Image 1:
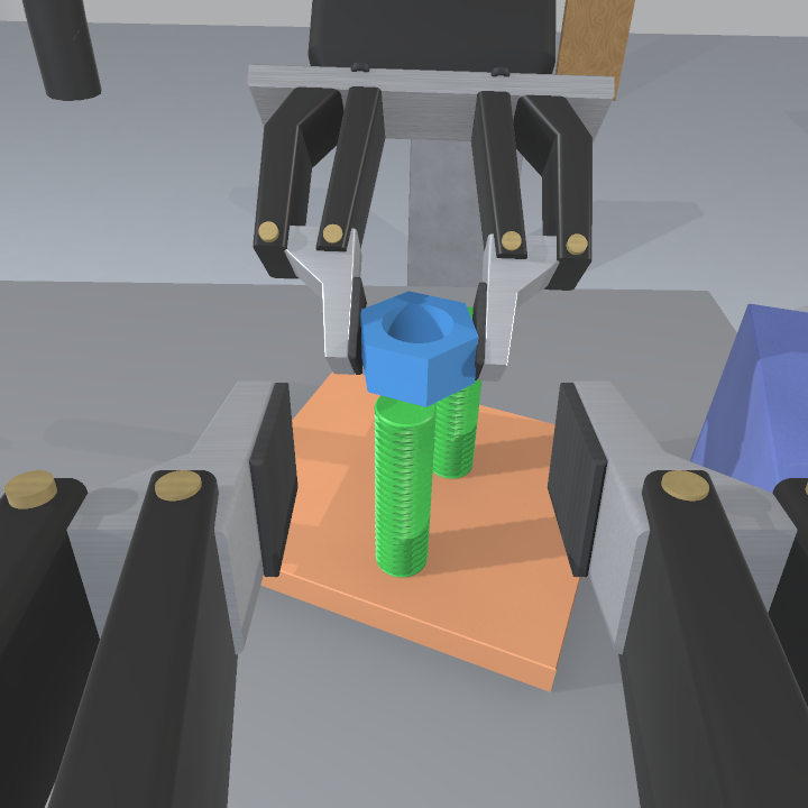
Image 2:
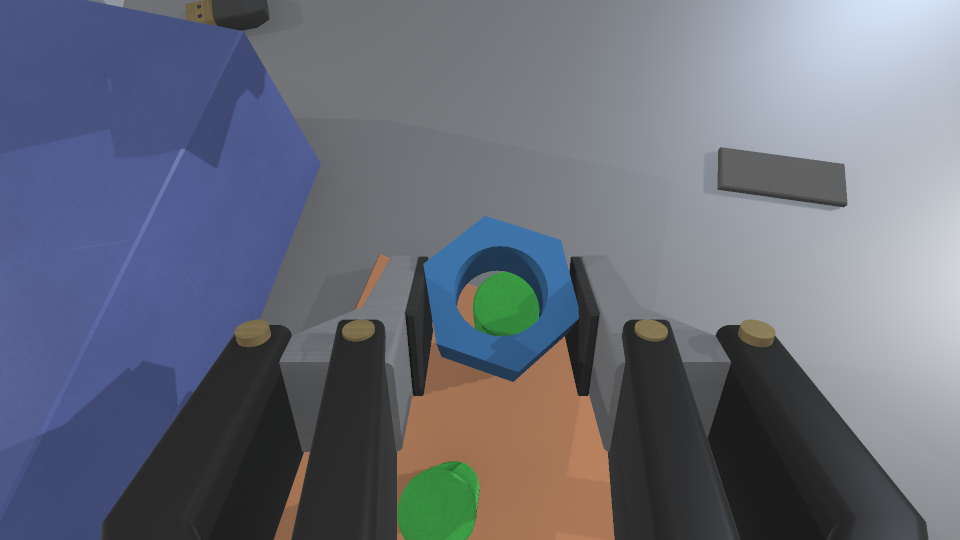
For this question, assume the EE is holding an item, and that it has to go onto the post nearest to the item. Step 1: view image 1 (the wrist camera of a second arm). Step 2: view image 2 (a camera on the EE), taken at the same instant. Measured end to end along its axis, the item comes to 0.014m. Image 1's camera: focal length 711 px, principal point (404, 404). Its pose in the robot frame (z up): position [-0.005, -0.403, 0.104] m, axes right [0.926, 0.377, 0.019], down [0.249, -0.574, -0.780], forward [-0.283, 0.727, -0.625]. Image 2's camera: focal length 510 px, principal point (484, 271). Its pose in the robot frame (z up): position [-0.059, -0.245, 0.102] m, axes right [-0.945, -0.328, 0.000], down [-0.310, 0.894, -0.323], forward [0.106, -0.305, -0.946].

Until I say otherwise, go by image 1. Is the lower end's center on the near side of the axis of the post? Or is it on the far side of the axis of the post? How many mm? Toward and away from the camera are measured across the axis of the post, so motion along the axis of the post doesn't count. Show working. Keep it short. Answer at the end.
Image 1: lower end at (416, 370), post at (405, 405)
Image 2: lower end at (498, 309), post at (507, 304)
Let g be the gap along the axis, d the offset away from image 1's camera, and s the offset to the right in image 1
s ≈ 2.5 mm
In image 1 it looks 8.7 mm out along the axis: 0.78 g + 0.63 d - 0.01 s = 8.7
In image 2 it looks -1.4 mm out along the axis: 0.27 g - 0.95 d - 0.19 s = -1.4
Solving: g = 8.5 mm, d = 3.4 mm
So: Far side, 3.4 mm
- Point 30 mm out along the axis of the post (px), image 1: (408, 300)
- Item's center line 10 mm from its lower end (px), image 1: (417, 335)
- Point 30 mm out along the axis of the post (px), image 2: (515, 256)
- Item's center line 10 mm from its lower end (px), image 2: (500, 295)
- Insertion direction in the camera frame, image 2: [0.00, 0.32, 0.95]
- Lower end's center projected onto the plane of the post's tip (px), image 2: (497, 319)
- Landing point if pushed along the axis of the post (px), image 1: (415, 397)
